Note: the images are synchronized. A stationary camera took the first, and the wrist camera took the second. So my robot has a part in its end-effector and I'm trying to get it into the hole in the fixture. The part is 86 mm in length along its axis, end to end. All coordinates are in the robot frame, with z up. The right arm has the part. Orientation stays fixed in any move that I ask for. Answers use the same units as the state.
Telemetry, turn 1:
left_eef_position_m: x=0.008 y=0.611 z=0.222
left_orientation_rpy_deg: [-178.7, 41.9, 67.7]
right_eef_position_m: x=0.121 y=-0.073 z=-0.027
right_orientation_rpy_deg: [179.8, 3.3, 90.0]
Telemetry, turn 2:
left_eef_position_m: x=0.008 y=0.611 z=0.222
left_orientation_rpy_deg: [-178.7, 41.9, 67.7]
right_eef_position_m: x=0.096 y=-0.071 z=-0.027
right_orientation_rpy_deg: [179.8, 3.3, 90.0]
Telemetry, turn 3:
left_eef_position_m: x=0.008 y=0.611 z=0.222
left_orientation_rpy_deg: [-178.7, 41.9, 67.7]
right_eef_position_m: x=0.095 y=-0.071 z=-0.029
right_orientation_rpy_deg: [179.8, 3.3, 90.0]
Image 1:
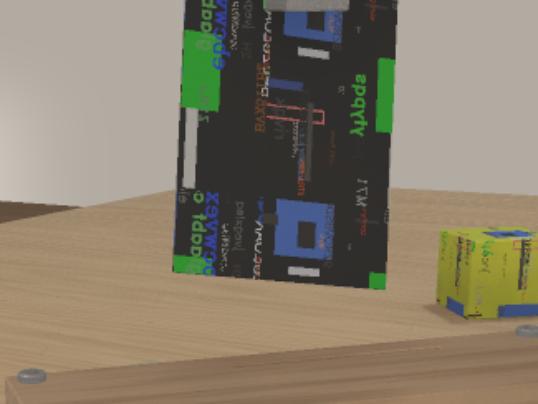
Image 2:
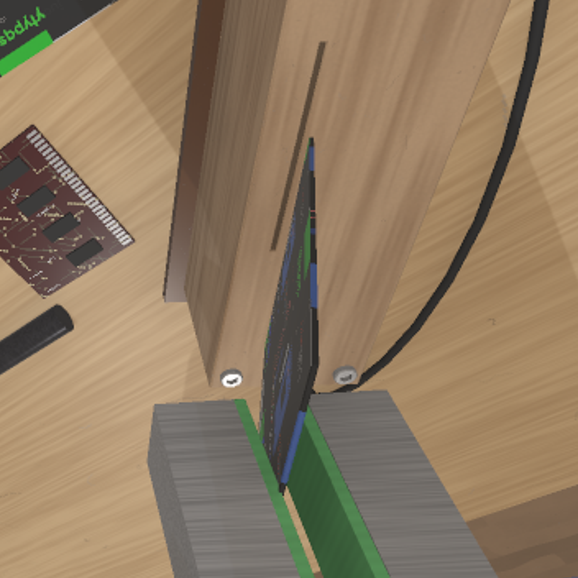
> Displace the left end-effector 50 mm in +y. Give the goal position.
x=0.008 y=0.661 z=0.222
